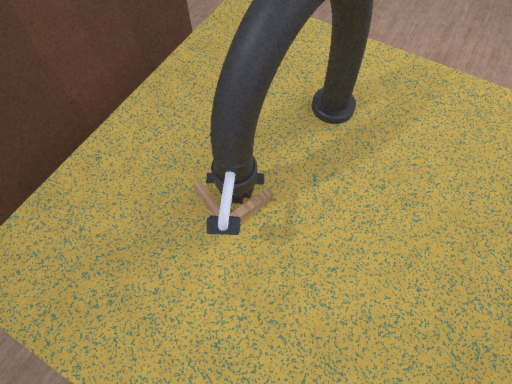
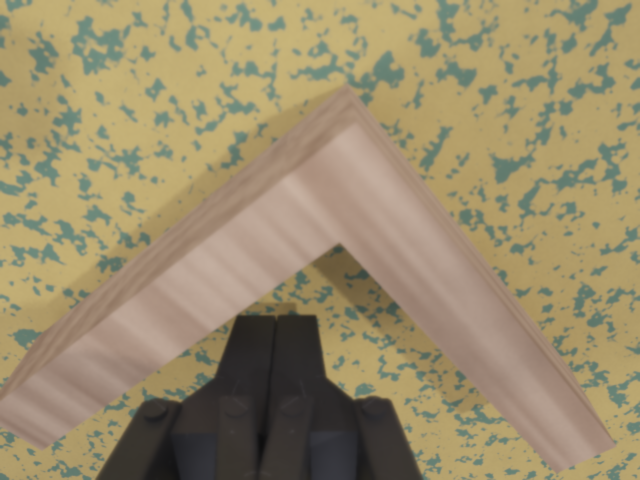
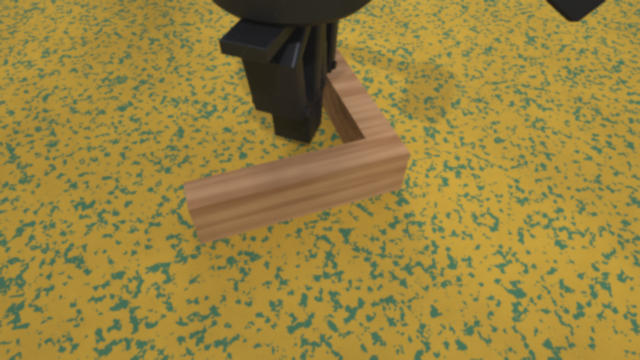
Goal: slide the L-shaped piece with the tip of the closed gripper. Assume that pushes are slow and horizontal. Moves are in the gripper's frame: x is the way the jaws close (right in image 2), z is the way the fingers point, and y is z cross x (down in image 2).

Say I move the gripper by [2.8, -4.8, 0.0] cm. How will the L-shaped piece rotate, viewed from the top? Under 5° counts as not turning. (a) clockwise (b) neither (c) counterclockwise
b

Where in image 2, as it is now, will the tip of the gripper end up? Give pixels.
[406, 164]

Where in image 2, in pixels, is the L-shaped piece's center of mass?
[320, 298]
